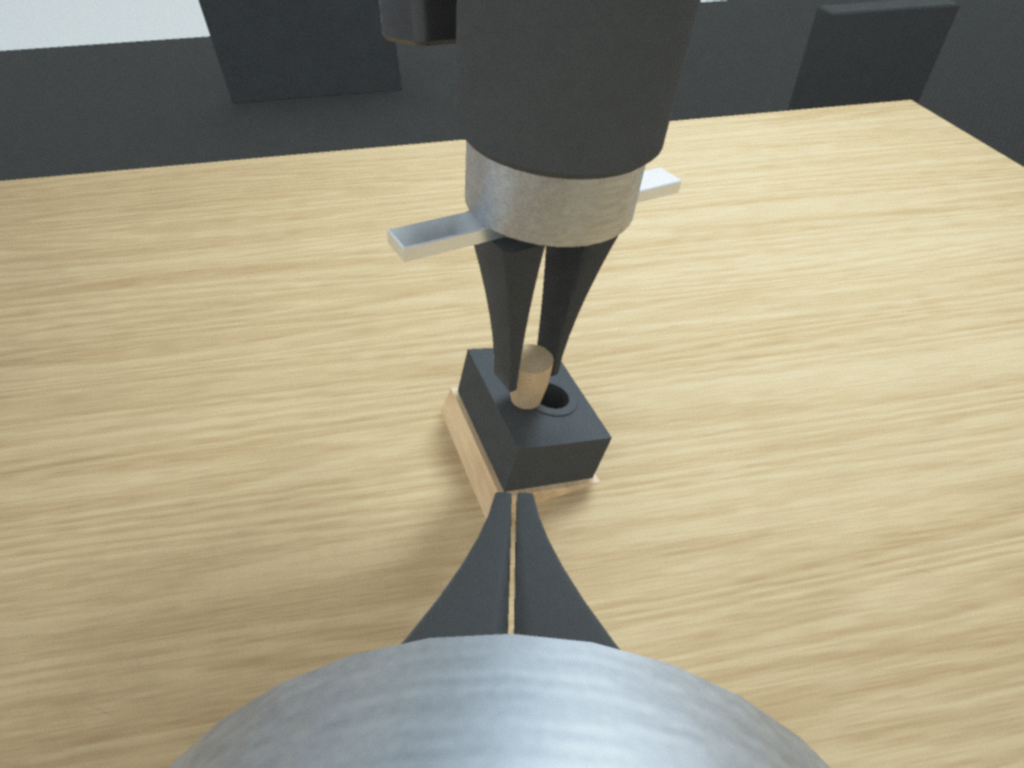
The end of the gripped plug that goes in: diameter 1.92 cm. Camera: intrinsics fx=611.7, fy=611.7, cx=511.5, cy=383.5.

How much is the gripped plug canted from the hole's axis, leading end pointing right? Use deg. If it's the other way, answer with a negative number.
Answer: 7
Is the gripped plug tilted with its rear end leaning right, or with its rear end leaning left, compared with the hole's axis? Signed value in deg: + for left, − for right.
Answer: 7
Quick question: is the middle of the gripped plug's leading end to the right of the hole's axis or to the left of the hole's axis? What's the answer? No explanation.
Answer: left
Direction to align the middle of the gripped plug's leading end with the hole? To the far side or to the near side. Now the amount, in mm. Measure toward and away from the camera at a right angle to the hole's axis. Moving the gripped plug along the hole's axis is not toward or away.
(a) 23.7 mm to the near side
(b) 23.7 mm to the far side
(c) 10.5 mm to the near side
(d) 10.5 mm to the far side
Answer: d
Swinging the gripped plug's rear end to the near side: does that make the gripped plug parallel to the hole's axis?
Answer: no
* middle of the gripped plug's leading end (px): [525, 398]
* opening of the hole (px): [550, 395]
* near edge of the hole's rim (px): [546, 407]
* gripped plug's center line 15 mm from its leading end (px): [529, 376]
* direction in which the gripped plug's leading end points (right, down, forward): [-0.08, 0.72, 0.69]
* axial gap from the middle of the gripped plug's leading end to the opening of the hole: 1.4 mm
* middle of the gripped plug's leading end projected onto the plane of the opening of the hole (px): [525, 400]
